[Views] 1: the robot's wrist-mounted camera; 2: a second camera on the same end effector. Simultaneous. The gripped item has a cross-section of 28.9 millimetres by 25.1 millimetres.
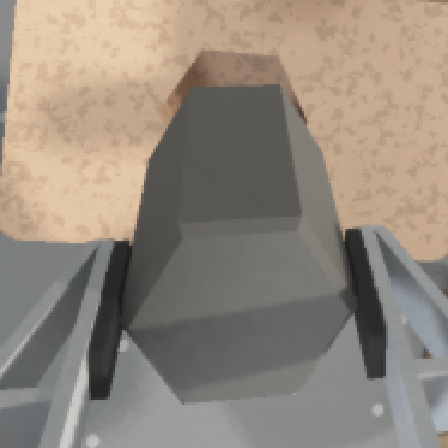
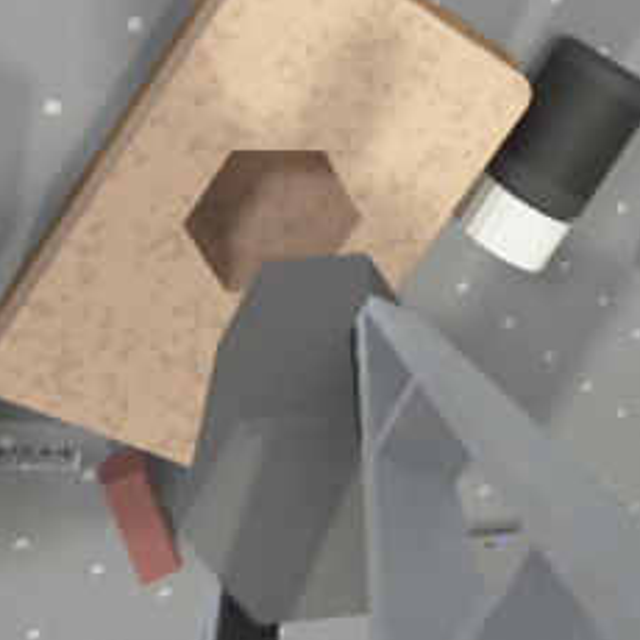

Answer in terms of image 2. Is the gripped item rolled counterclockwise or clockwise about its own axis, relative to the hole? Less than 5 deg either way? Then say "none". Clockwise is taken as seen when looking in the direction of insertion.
Counterclockwise

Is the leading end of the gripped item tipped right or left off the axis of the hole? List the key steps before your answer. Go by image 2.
Leading end at x=319, y=331
30 mm back along its center line: x=319, y=468
If it were straight, that would be at x=362, y=479
The difference has a component of 39.1 px left
At about 9.01 px/mm, that's 39.1 / 9.01 = 4.3 mm
Its tail end leans asin(4.3 / 30) = 8° that way, so its leading end points right
So: Right

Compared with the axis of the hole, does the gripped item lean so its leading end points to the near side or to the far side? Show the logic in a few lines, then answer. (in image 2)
If it were straight, the gripped item would be seen about 35° from end-on
It's seen about 30° from end-on
Its tail end leans 35 - 30 = 5° to the near side, so its leading end points to the far side
So: Far side

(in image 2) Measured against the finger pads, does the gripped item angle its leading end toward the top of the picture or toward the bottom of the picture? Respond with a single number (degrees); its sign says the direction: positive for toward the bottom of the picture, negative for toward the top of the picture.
-1

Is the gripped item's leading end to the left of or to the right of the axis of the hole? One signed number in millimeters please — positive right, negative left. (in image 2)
2.2

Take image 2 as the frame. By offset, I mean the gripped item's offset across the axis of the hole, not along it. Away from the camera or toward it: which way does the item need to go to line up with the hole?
toward

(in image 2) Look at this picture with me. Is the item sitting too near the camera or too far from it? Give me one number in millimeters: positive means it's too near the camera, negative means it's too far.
-2.7 mm

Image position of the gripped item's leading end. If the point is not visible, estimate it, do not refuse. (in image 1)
x=236, y=152

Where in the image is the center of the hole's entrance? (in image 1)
x=234, y=117

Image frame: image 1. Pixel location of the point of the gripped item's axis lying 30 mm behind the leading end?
x=239, y=268

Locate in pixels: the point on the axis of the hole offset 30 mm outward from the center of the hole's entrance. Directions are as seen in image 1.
x=233, y=168

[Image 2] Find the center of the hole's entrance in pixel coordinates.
x=274, y=221

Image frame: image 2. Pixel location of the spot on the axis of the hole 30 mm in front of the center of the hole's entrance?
x=298, y=314

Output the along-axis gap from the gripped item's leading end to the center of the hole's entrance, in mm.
31.9 mm

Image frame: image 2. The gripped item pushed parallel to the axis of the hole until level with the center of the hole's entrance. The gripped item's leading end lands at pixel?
x=290, y=231

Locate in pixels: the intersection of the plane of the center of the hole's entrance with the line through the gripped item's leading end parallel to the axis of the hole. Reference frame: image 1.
x=236, y=101

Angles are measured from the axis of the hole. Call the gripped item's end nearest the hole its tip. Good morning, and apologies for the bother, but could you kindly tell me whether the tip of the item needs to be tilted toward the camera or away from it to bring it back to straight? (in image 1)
Away
